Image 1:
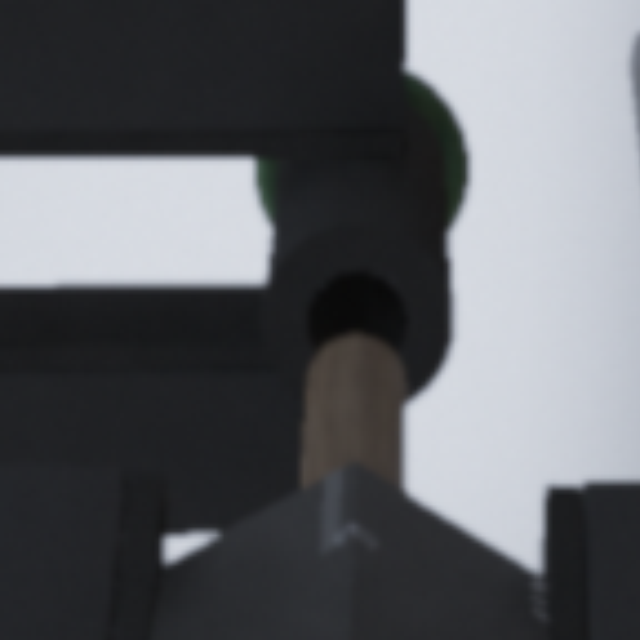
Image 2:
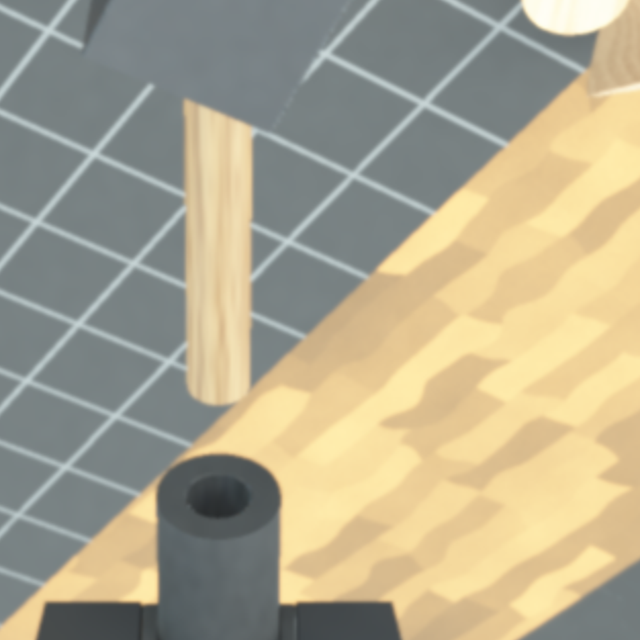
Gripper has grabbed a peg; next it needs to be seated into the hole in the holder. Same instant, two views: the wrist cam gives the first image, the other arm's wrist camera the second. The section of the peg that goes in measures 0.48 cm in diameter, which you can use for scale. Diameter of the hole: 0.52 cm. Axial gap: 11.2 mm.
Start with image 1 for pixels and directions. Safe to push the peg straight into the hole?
Yes. It's lined up and straight, so slide it straight in.
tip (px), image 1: (356, 384)
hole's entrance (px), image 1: (358, 321)
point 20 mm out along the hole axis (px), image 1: (355, 439)
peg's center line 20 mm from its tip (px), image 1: (353, 518)
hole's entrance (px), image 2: (218, 494)
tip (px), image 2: (218, 384)
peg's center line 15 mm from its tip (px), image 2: (218, 222)
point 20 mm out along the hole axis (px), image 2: (218, 291)
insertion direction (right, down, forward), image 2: [0.00, 0.88, 0.48]
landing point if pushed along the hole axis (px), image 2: (218, 494)
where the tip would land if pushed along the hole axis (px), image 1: (358, 321)
